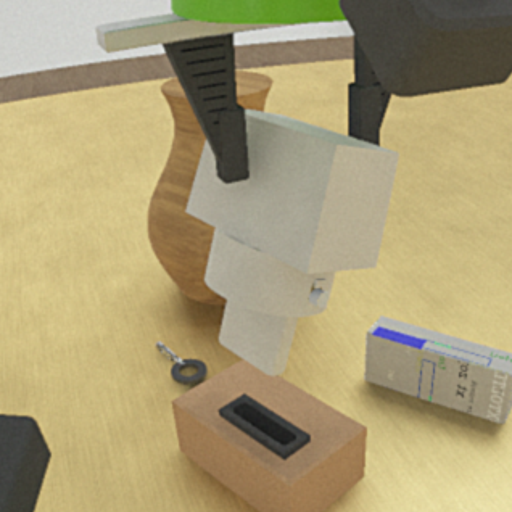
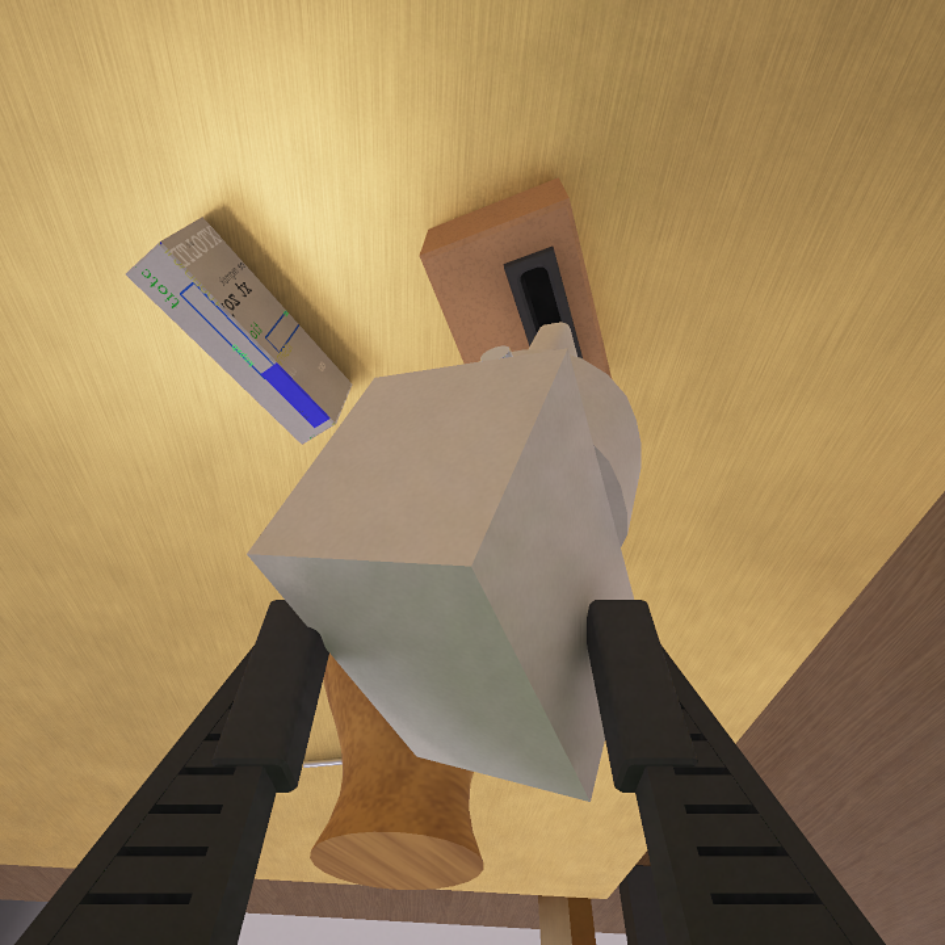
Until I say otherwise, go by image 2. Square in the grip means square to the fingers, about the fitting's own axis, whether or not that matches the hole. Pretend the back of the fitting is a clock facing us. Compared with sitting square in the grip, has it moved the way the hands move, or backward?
It has moved backward, 20.9°.
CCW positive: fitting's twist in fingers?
+20.9°
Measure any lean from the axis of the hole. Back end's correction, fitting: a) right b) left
a
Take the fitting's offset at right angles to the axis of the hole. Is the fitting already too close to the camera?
No
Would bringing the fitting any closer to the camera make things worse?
No
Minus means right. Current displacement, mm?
-2.3 mm
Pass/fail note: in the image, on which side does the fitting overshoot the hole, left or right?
Right
